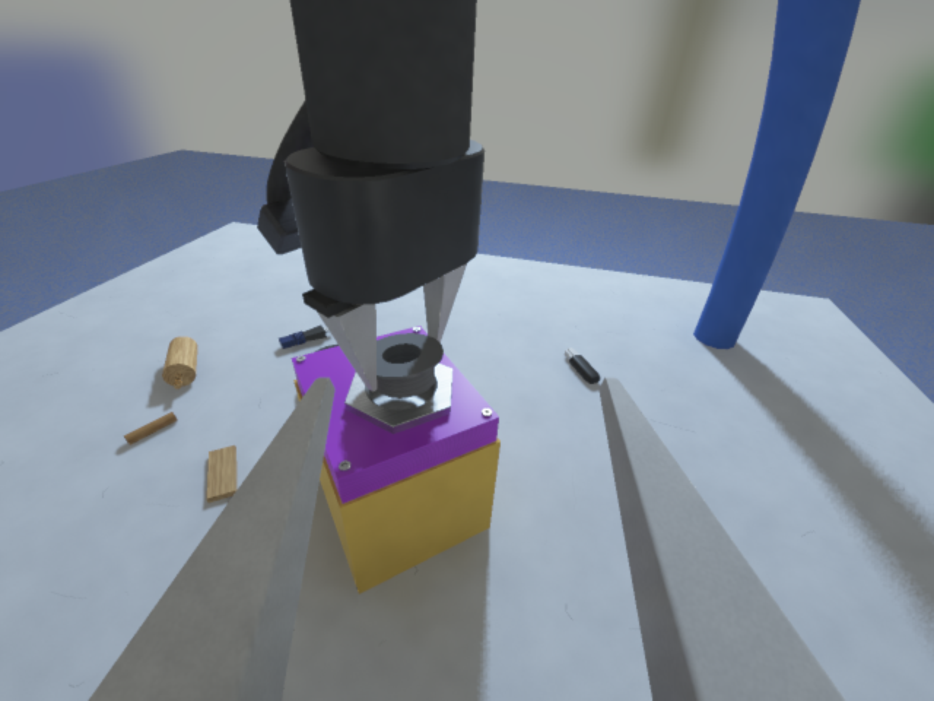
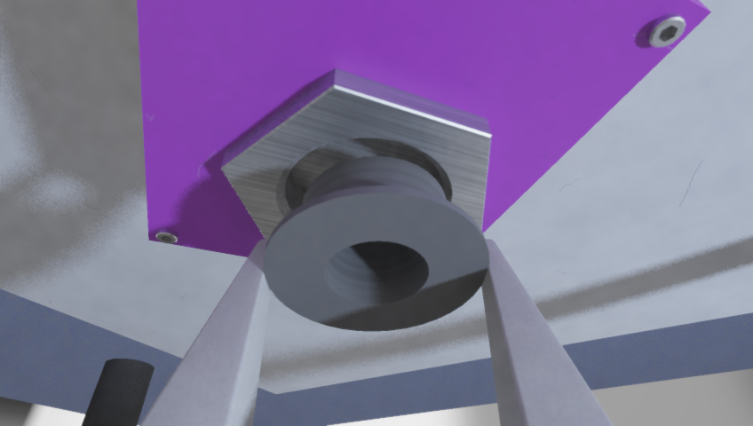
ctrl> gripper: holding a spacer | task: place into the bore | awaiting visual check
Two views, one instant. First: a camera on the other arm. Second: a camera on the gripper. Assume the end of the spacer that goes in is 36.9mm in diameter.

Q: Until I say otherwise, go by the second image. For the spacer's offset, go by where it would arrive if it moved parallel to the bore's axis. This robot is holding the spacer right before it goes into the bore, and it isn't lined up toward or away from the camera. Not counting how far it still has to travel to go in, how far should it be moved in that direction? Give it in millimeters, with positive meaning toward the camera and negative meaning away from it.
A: +1 mm

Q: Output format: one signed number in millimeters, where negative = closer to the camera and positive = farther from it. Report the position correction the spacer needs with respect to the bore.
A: -1

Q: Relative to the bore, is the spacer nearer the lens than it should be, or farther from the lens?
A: Farther

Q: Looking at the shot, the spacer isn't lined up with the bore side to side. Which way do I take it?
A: Left

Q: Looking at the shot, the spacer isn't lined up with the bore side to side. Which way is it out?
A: Right

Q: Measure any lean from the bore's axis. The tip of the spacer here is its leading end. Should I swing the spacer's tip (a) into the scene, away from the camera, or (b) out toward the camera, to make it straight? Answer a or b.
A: b

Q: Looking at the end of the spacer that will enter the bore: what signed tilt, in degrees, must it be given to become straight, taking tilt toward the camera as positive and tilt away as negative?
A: 7°

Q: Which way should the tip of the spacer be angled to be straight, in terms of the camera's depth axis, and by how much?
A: Toward the camera, 7°
